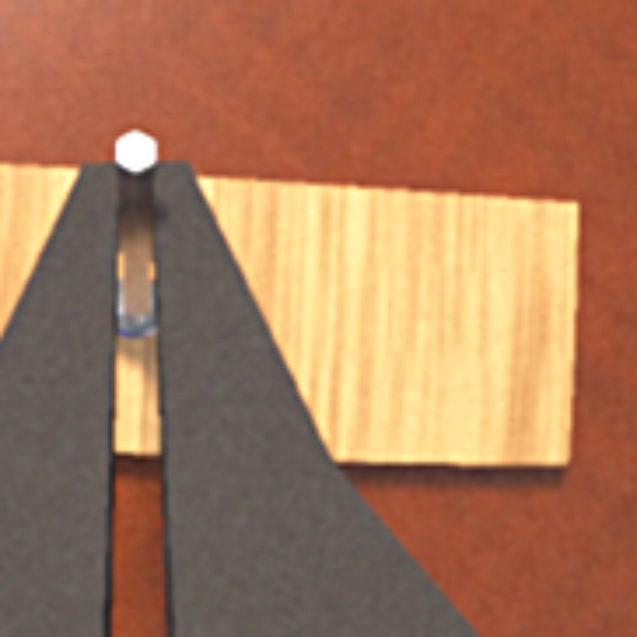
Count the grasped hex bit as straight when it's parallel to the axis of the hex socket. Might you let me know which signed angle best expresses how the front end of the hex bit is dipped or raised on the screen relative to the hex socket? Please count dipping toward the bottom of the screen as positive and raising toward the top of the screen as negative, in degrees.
+12.8°
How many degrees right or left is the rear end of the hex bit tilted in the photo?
3.4° left.
